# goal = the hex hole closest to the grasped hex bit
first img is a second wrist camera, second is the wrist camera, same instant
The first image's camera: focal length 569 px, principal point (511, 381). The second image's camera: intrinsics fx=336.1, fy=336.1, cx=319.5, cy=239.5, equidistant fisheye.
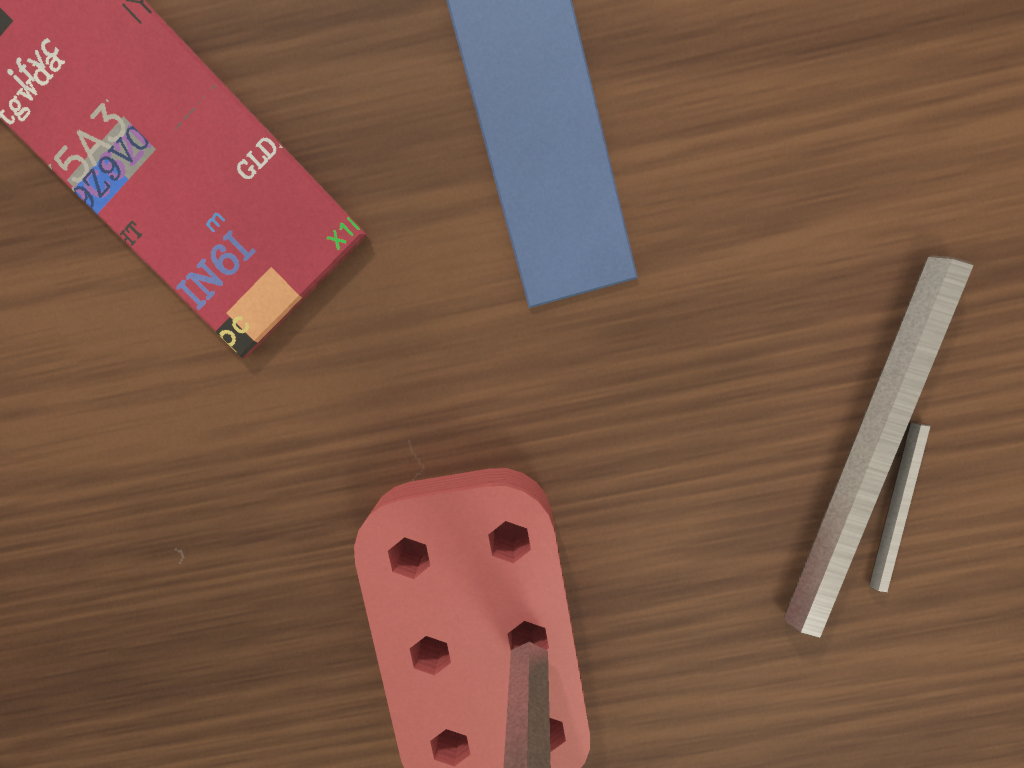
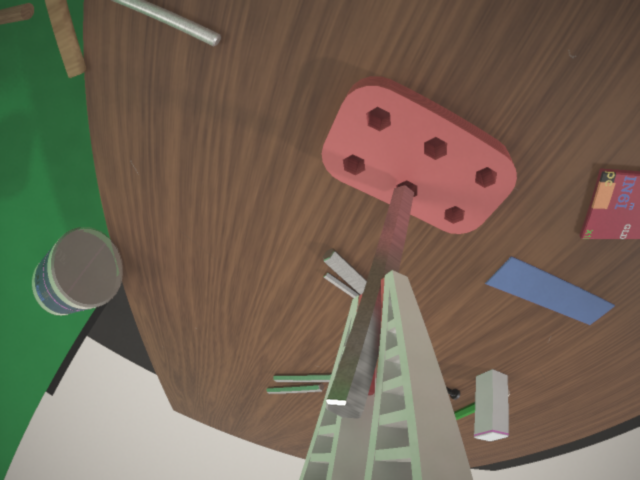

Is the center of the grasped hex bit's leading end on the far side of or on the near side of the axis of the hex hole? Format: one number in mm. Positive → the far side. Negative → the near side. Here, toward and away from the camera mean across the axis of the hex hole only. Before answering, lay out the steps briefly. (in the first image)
The first image: leading end at (529, 657), hex hole at (528, 640)
The second image: leading end at (403, 194), hex hole at (406, 190)
Let g be the gap along the axis, d the offset away from the first image's camera, and s the offset to the right in the first image
s ≈ 0.2 mm
In the first image it looks 3.0 mm out along the axis: 0.55 g + 0.83 d = 3.0
In the second image it looks 1.6 mm out along the axis: 0.58 g - 0.47 d + 0.67 s = 1.6
Solving: g = 3.6 mm, d = 1.3 mm
Answer: 1.3

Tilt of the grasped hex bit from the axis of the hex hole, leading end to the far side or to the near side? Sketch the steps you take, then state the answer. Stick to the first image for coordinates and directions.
If it were straight, the grasped hex bit would be seen about 35° from end-on
It's seen about 41° from end-on
Its tail end leans 41 - 35 = 6° to the far side, so its leading end points to the near side
Answer: Near side

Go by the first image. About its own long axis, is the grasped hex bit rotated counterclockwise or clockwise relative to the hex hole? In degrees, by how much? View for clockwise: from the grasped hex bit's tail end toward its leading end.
10 degrees clockwise

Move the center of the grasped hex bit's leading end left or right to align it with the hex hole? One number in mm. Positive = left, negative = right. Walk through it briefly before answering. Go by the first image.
Leading end at (529, 657), hex hole at (528, 640)
Gap along the axis ≈ 3.6 mm
Pushed straight in, it lands at (529, 646)
Its miss has a component of 1.0 px right
Scale that way ≈ 4.92 px/mm
Offset = 1.0 / 4.92 = 0.2 mm
Answer: 0.2

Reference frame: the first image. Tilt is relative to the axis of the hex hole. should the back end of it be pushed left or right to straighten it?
right

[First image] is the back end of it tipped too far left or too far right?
left
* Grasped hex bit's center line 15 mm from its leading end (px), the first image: (528, 721)
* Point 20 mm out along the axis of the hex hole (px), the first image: (529, 712)
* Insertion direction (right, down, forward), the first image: [0.02, -0.16, 0.99]
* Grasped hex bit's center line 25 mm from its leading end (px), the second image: (393, 236)
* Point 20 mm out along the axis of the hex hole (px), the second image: (404, 226)
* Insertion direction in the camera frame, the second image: [0.24, -0.69, 0.69]
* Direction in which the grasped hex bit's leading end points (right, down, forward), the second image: [0.32, -0.61, 0.73]
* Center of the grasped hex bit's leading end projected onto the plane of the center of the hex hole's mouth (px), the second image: (403, 188)

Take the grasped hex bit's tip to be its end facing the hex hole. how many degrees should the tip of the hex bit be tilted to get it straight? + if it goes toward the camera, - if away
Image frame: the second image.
+5°

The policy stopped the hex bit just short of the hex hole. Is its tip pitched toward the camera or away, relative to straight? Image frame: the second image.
Its tip is pitched away from the camera.

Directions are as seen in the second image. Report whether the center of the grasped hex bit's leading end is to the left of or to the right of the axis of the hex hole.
Left

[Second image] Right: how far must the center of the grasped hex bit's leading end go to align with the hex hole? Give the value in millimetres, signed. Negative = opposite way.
1.1
